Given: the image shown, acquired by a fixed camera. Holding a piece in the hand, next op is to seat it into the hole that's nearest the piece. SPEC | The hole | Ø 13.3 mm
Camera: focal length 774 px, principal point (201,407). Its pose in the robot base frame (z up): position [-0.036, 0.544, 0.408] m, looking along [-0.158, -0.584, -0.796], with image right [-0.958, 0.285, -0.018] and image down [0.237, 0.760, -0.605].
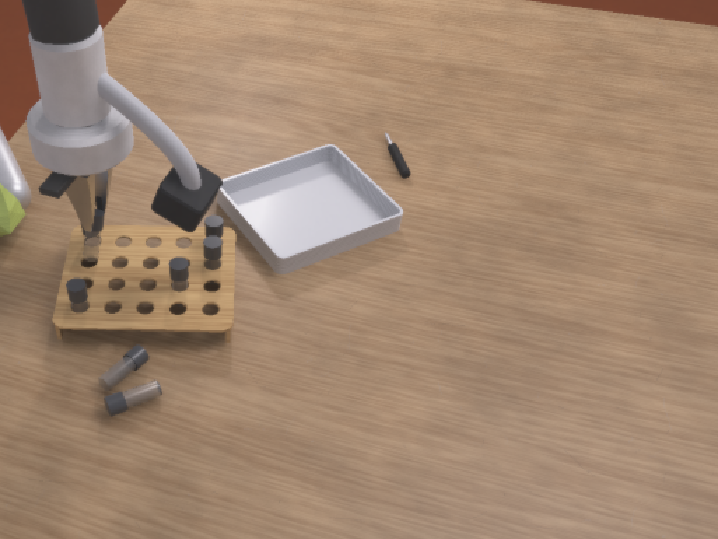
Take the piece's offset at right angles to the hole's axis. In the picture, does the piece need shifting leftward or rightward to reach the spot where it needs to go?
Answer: It needs shifting leftward.
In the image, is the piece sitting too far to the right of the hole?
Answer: Yes
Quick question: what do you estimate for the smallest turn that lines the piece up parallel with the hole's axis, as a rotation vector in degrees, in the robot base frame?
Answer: [-11, 15, 0]
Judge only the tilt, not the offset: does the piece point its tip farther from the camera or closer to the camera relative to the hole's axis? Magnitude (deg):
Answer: 12.4 degrees closer
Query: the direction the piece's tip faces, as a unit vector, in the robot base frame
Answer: [0.25, 0.19, -0.95]
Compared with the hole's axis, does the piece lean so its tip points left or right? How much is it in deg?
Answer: 13.6 degrees left
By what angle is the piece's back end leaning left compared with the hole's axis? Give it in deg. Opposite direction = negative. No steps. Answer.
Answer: -13.6
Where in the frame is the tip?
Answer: (90,258)
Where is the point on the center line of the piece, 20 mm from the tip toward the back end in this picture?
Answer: (92,235)
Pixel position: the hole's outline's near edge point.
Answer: (89,267)
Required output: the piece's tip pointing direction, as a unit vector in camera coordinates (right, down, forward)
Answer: [-0.17, 0.78, 0.61]
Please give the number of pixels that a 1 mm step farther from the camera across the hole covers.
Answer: 0.8
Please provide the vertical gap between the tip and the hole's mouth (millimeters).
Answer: 4
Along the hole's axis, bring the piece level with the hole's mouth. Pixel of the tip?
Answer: (91,262)
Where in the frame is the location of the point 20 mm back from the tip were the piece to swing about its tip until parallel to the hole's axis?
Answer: (87,239)
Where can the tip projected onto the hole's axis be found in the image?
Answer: (88,257)
